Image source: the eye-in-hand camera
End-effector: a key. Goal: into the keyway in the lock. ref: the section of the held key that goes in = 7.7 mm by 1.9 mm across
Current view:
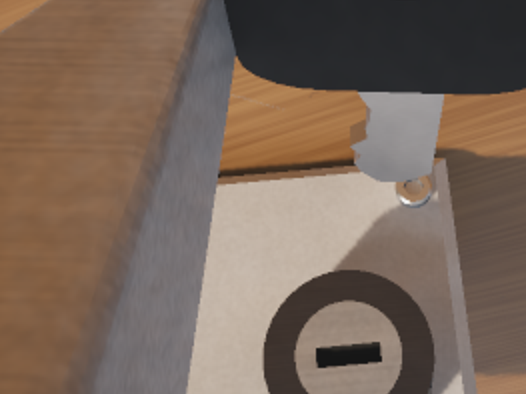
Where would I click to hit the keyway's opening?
[348, 355]

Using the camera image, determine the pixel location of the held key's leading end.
[390, 172]

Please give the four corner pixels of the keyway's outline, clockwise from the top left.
[315, 347], [380, 341], [382, 362], [316, 368]

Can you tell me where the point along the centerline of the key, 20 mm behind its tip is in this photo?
[395, 99]

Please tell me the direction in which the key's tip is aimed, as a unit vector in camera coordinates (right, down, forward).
[-0.01, 0.49, 0.87]

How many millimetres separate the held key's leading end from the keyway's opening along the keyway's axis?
Hard to tell from nearly end-on: probably 45 to 63 mm. A look from the side would settle it.

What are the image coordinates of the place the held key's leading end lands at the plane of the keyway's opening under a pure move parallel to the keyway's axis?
[387, 318]

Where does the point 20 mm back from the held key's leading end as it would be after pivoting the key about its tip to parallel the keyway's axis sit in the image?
[391, 78]

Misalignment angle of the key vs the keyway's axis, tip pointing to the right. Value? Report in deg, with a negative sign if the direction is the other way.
-1

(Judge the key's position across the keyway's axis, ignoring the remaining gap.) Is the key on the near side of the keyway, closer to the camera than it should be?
No

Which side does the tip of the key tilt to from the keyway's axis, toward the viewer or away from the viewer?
Away

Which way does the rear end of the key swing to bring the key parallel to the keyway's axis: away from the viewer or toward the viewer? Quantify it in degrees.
6° away

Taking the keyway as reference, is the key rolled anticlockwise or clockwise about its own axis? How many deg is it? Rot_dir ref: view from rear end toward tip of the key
7° clockwise

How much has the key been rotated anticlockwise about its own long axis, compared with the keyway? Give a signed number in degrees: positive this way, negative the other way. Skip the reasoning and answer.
-7
